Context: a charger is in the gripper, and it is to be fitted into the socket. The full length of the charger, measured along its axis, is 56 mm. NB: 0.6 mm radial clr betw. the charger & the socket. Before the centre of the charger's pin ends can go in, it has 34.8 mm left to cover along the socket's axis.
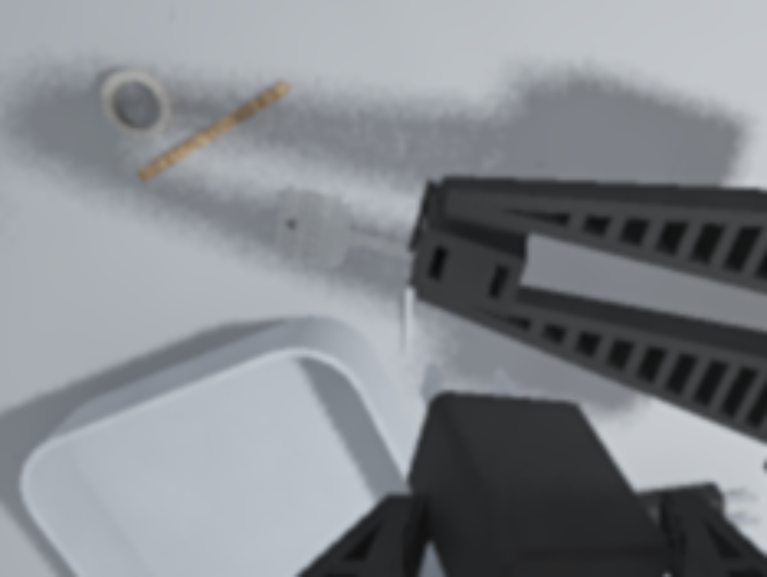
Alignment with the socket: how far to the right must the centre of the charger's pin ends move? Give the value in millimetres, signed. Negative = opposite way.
-1
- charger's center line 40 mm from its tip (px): (538, 528)
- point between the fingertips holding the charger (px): (544, 515)
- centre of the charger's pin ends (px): (461, 380)

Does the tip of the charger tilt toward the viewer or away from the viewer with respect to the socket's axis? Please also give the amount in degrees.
toward, 2.7 deg

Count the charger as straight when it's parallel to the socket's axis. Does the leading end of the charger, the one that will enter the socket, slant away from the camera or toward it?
toward
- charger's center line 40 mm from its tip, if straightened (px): (449, 521)

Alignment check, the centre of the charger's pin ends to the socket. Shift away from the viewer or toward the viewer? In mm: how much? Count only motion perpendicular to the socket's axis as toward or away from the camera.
toward, 5 mm

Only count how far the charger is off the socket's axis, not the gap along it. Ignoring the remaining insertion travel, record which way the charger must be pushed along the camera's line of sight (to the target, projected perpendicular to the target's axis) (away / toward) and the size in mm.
Toward, 5 mm
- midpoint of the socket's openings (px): (467, 273)

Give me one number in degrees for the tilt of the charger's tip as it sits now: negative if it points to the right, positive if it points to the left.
+19.1°

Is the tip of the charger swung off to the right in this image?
No.
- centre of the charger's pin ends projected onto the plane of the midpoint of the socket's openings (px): (468, 294)

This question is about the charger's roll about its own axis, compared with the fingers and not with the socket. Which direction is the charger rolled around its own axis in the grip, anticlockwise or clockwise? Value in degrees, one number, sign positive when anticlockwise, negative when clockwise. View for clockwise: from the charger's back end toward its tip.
-19.4
